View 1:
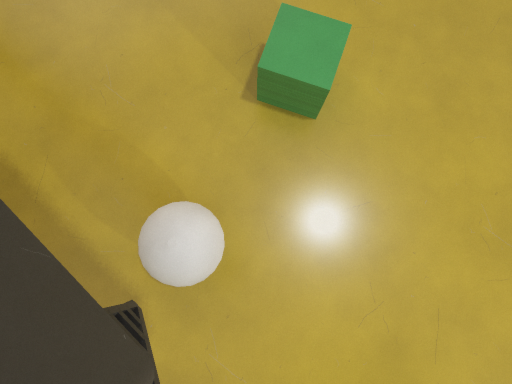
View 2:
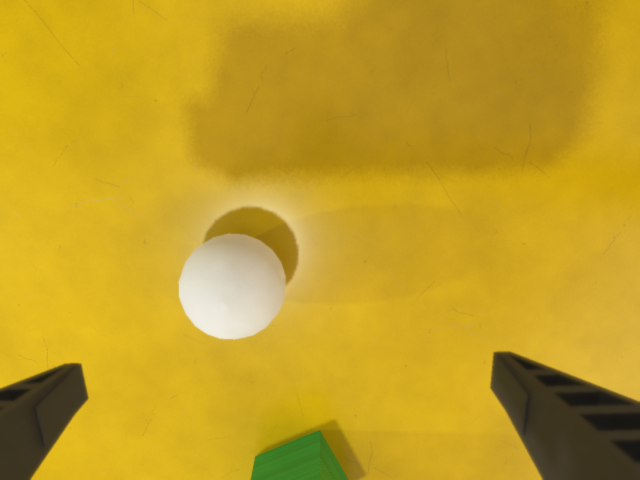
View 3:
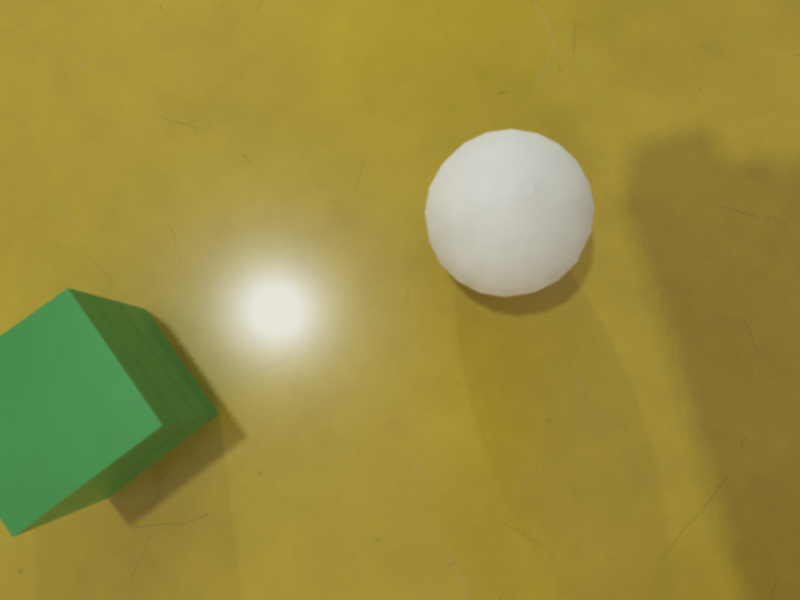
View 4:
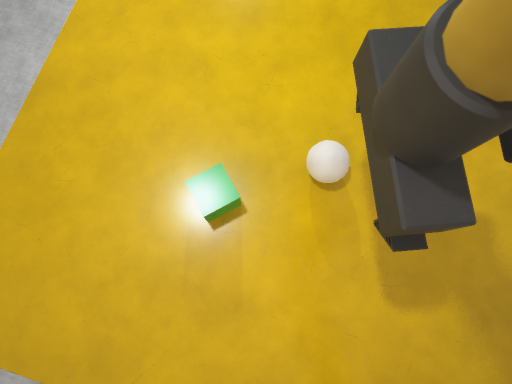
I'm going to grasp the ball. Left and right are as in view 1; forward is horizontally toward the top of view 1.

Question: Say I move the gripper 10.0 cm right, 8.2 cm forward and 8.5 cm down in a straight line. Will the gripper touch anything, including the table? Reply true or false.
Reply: false
